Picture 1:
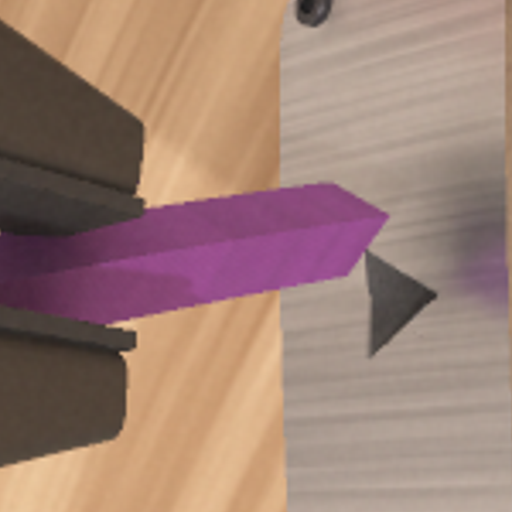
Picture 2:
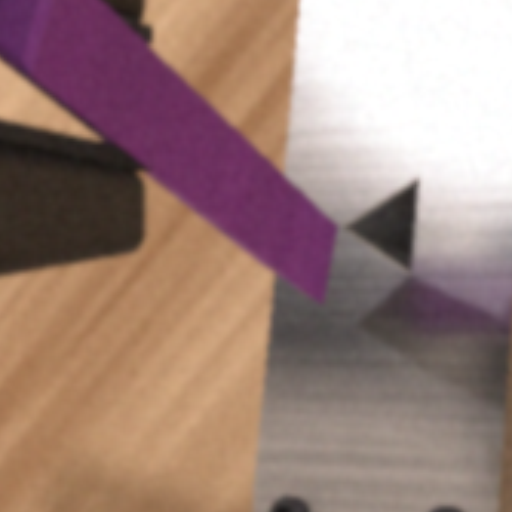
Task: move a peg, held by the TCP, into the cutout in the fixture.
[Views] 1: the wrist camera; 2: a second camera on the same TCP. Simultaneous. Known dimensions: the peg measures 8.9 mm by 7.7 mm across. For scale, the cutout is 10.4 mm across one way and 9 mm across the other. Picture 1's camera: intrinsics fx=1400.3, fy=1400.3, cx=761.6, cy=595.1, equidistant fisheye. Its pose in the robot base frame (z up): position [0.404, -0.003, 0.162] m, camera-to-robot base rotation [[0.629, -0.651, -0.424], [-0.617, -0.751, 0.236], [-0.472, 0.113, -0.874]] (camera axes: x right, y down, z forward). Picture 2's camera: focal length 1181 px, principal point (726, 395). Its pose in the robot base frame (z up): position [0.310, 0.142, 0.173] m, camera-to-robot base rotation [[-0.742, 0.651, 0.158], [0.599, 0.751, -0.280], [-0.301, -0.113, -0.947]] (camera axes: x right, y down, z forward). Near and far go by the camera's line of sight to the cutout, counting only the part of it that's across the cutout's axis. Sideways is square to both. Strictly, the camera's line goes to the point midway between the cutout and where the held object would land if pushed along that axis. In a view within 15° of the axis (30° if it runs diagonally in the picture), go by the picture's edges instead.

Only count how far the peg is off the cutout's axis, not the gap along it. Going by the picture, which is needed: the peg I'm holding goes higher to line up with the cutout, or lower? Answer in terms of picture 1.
lower

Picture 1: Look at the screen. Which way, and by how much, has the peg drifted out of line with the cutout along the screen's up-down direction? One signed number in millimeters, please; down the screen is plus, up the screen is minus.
-6.9 mm

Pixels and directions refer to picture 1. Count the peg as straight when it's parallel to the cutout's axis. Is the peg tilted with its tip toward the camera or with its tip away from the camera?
It's tilted 6° with its tip toward the camera.

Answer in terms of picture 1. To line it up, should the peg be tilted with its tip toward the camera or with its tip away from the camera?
Tilt it 6° with its tip away from the camera.

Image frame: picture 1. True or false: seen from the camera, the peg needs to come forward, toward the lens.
False

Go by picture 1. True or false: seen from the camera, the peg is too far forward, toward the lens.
True
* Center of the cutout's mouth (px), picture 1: (390, 301)
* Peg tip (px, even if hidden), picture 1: (360, 223)
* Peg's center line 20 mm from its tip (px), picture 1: (171, 255)
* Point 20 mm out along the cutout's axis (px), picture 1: (232, 290)
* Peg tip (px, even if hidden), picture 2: (310, 267)
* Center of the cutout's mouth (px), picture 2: (390, 226)
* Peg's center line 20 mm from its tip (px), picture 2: (202, 176)
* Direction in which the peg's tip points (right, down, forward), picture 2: [0.14, 0.29, 0.95]
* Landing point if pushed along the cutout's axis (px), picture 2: (355, 282)
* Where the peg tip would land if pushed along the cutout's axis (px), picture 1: (418, 231)

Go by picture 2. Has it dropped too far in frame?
Yes

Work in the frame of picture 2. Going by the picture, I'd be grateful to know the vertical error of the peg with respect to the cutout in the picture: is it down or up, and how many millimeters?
Down, 7.2 mm

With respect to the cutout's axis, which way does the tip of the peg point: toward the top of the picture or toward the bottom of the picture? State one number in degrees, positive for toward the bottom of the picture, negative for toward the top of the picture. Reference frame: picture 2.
+13
